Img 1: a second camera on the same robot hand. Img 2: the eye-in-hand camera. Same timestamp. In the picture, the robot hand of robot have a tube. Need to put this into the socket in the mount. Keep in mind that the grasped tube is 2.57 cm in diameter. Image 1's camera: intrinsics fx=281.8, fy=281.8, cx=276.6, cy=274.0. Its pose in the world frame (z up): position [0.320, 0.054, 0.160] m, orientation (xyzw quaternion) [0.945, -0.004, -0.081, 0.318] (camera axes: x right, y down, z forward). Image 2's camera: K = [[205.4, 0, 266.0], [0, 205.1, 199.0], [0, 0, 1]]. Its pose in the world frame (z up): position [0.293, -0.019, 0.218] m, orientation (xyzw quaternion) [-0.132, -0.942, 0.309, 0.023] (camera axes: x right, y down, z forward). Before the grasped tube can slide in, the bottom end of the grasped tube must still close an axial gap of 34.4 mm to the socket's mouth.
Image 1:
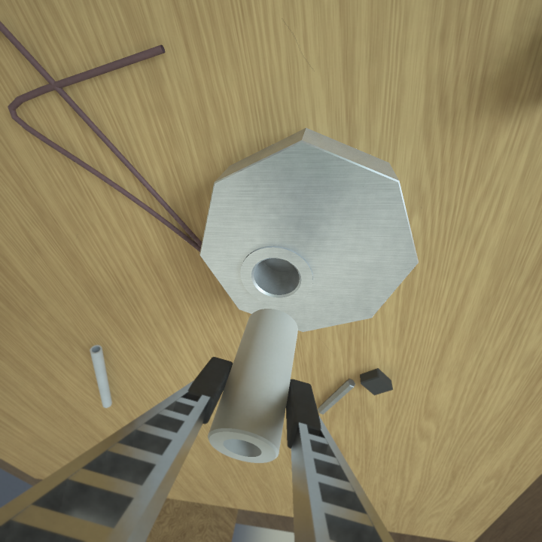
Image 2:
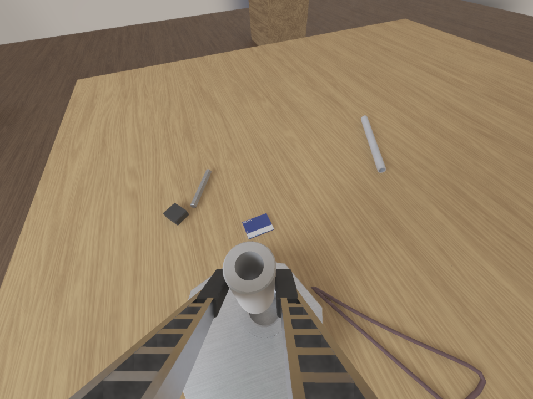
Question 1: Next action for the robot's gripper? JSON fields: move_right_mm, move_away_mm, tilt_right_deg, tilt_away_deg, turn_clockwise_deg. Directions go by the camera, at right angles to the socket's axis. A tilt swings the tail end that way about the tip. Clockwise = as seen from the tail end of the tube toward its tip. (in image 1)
{"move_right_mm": -4.2, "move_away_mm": -3.1, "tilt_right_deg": 1, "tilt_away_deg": -1, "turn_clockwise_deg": 0}
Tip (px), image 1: (272, 326)
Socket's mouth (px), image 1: (276, 278)
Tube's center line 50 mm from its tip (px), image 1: (247, 429)
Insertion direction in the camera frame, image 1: [0.15, -0.60, 0.78]
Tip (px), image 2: (255, 293)
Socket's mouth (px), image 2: (264, 305)
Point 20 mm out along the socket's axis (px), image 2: (263, 301)
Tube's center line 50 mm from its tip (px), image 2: (250, 269)
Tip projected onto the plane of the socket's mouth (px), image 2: (259, 302)
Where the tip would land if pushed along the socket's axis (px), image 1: (282, 284)
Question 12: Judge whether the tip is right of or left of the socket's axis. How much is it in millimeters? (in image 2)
Left, 4.3 mm
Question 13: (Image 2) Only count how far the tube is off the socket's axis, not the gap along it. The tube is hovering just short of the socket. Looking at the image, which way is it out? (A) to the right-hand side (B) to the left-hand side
B
